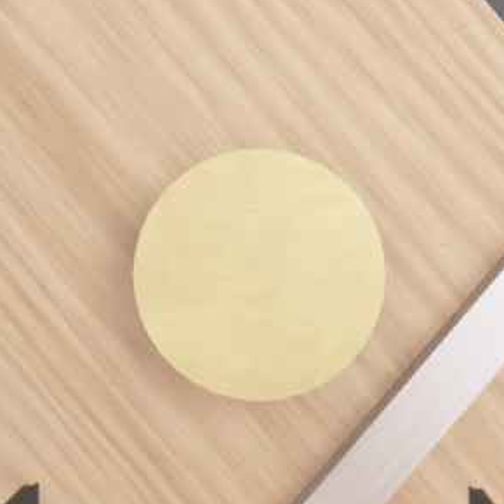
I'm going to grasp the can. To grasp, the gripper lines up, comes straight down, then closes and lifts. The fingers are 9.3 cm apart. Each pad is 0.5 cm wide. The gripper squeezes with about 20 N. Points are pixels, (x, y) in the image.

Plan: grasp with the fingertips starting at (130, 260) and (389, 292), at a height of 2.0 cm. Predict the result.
It's held firmly, and lifts cleanly.
